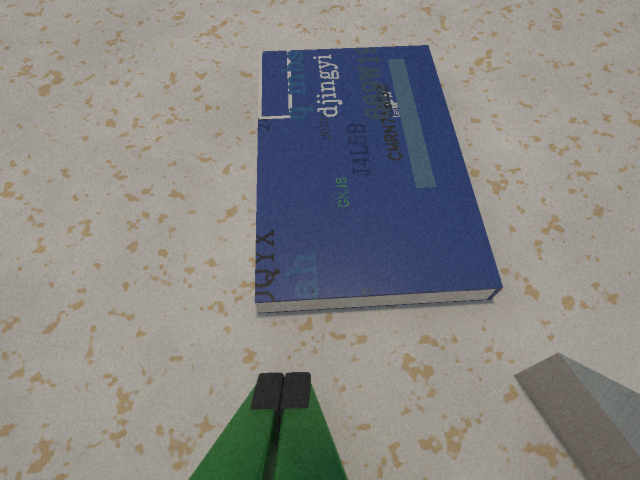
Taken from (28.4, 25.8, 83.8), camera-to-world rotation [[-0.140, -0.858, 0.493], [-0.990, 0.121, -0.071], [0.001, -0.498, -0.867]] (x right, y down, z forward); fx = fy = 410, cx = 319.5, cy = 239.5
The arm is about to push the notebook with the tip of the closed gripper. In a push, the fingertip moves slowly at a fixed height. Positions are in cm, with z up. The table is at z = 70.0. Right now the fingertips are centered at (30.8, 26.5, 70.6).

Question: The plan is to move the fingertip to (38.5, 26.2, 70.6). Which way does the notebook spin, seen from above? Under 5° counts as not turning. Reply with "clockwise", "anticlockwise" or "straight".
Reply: clockwise

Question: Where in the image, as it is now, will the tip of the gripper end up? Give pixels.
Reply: (273, 187)

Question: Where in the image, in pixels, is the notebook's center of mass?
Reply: (357, 156)

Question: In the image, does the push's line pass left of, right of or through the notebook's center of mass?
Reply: Left of it
